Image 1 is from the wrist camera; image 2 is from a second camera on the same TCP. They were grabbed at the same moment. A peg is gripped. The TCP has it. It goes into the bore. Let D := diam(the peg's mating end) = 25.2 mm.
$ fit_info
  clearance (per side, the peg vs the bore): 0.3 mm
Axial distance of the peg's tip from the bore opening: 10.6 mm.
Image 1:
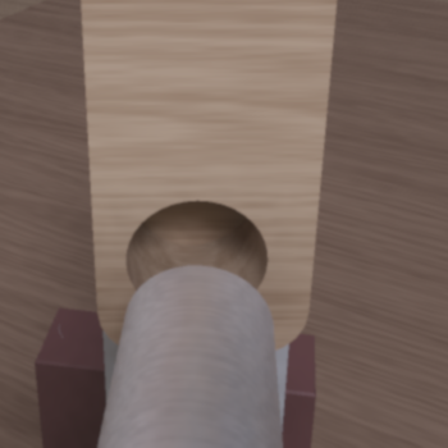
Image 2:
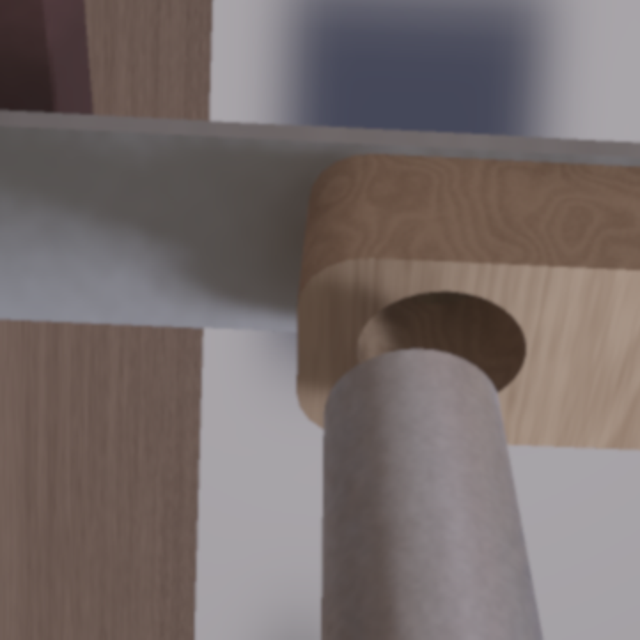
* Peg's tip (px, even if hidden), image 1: (199, 321)
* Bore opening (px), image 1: (196, 261)
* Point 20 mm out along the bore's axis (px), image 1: (201, 337)
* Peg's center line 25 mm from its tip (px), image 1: (191, 433)
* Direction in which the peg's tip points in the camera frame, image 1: [0.10, -0.37, 0.93]
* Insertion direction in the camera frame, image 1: [0.01, -0.41, 0.91]
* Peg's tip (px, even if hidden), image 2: (411, 405)
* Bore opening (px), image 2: (441, 352)
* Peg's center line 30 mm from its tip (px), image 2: (426, 586)
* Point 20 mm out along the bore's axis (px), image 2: (446, 460)
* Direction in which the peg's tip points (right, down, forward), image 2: [-0.05, -0.53, 0.85]
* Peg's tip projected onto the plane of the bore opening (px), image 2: (410, 351)
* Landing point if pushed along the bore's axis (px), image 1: (196, 282)
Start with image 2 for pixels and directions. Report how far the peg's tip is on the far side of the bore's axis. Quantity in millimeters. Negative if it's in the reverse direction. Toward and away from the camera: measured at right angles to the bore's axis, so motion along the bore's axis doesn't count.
-0.4
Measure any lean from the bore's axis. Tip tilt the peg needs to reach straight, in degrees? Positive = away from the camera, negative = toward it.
-5°
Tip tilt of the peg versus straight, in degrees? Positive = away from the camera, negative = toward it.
+5°
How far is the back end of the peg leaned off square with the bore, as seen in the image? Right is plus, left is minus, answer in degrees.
3°
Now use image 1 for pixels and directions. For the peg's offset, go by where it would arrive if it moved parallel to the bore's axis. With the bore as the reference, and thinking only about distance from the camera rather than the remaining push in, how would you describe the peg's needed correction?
Closer to the camera
